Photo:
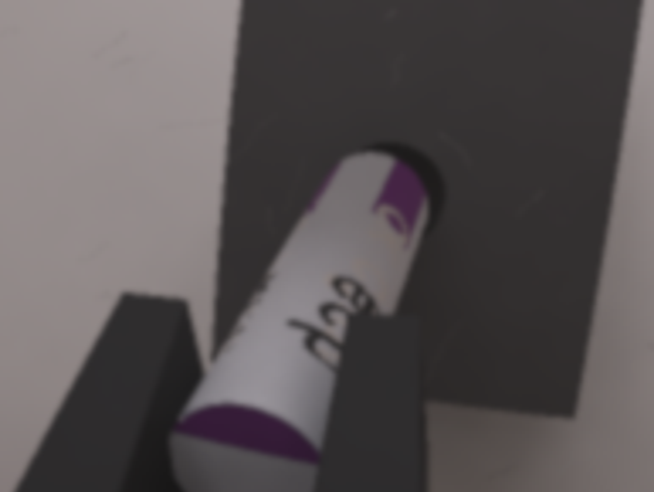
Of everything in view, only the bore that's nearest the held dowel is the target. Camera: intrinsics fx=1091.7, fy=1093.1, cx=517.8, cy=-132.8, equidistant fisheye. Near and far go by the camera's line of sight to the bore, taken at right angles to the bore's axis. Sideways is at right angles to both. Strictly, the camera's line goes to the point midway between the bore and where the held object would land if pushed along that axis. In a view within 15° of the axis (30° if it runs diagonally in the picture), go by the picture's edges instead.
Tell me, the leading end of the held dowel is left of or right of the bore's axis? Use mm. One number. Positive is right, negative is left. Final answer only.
-1.4
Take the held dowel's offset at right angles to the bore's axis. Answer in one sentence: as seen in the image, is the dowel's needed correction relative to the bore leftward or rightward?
Its needed correction is rightward.
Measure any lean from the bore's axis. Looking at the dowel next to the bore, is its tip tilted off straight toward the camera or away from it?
Its tip is tilted off toward the camera.
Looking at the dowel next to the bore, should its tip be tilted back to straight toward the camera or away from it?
Its tip should be tilted back away from the camera.
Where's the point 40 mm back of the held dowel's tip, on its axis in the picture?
(277, 407)
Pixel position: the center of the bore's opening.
(392, 194)
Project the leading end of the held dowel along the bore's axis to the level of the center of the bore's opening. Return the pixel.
(377, 196)
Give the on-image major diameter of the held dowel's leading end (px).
107 px
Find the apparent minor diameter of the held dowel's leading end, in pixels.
94 px
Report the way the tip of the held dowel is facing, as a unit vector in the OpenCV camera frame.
[0.06, -0.11, 0.99]
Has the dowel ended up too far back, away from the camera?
Yes
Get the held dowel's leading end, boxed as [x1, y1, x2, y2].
[322, 153, 427, 250]
